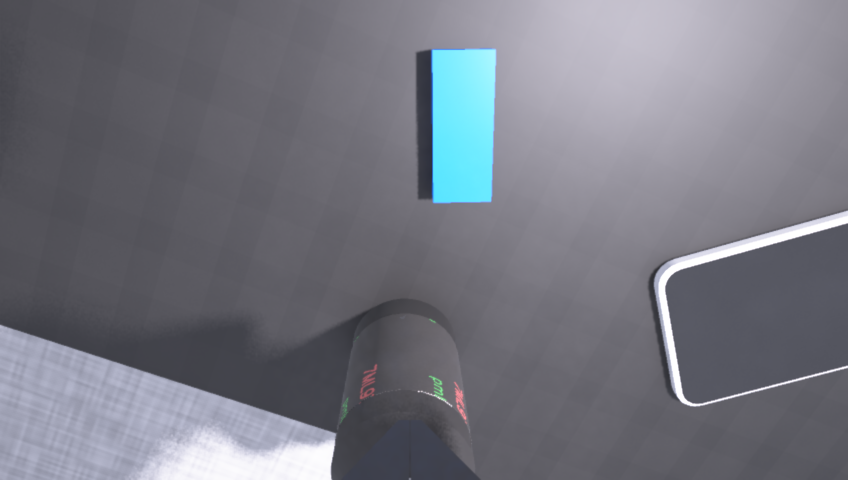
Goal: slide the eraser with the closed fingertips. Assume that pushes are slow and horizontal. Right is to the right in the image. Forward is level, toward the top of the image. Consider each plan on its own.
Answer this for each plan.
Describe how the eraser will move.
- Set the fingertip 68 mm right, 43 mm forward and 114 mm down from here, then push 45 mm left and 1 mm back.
It slides, and turns clockwise by about 25° (seen from above).
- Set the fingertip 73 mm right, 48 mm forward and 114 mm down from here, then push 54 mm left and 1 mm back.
It slides, and turns clockwise by about 30° (seen from above).
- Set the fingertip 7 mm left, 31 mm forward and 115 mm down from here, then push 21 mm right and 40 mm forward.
It slides, and turns clockwise by about 10° (seen from above).
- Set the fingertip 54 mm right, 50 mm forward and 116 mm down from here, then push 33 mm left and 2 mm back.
It slides, and turns clockwise by about 25° (seen from above).
